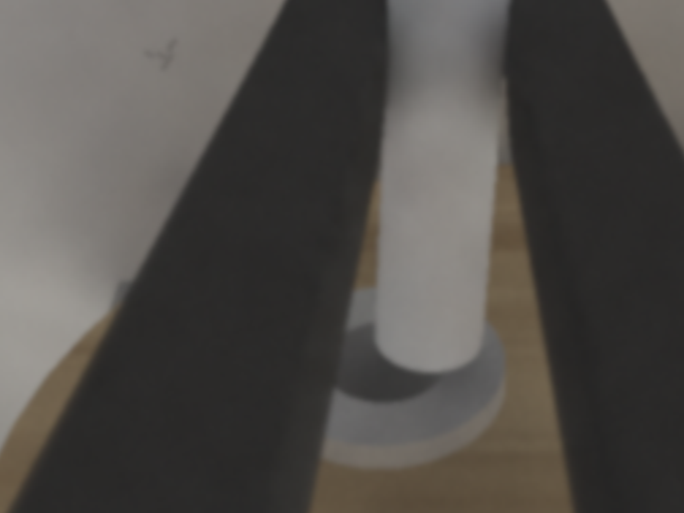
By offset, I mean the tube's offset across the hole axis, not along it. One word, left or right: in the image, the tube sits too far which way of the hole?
right

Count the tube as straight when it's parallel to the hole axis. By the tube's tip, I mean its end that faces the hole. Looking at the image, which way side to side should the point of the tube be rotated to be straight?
Right

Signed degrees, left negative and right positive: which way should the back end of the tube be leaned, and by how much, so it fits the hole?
-3°

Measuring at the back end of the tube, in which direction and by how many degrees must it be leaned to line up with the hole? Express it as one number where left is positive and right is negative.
+3°
